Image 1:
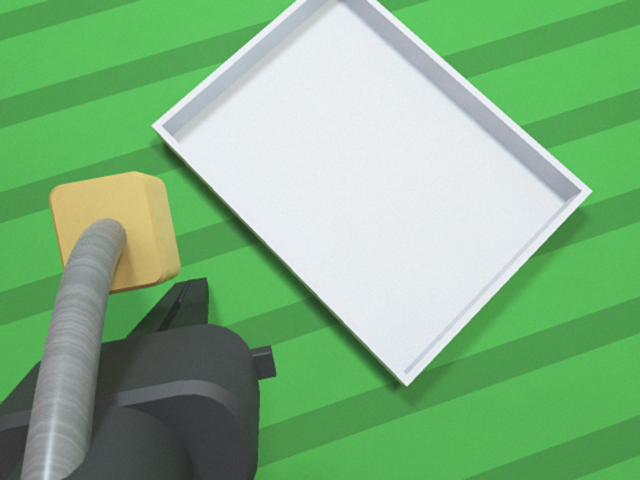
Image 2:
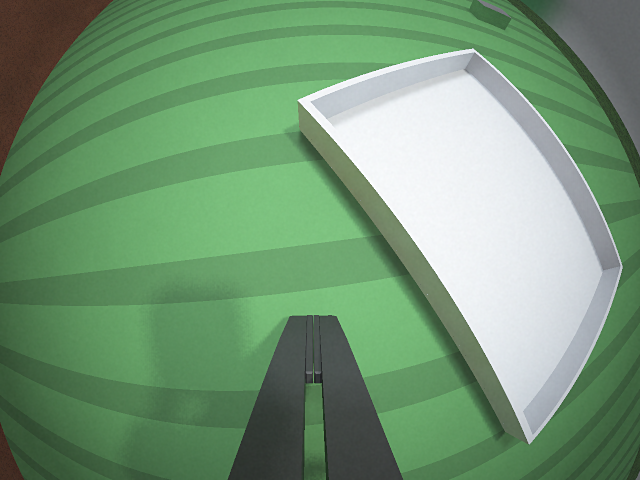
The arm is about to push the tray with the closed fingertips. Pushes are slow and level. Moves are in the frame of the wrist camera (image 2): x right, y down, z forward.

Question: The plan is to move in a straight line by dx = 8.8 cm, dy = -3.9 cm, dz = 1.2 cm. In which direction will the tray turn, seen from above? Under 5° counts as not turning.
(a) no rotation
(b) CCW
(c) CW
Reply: a
